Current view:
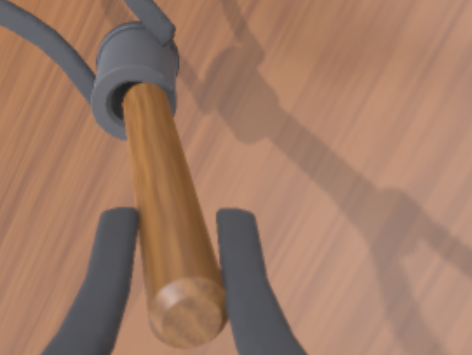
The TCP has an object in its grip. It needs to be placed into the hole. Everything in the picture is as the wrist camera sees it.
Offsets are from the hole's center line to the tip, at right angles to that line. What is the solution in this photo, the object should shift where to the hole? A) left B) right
A
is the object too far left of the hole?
no
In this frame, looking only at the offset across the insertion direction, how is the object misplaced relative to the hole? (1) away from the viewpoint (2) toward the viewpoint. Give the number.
2
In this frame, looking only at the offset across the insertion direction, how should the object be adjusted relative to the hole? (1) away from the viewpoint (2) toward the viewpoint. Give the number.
1
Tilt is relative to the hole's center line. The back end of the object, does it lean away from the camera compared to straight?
No
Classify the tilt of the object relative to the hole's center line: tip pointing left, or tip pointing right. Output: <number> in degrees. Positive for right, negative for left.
-6.4
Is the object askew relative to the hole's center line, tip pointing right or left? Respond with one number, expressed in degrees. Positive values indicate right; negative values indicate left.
-6.4
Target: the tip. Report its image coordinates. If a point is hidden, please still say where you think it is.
[145, 101]
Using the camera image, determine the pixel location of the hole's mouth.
[133, 104]
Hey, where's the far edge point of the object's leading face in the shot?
[143, 115]
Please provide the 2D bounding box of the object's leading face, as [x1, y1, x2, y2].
[129, 86, 160, 115]
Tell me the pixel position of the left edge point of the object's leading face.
[129, 100]
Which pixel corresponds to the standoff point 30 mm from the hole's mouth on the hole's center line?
[127, 168]
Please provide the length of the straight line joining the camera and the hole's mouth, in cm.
17.0 cm
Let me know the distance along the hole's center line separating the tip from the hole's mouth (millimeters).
1.3 mm
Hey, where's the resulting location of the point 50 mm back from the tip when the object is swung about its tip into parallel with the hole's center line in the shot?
[137, 225]
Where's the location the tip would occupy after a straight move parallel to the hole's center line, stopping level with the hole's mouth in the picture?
[145, 99]
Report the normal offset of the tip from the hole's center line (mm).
3.8 mm
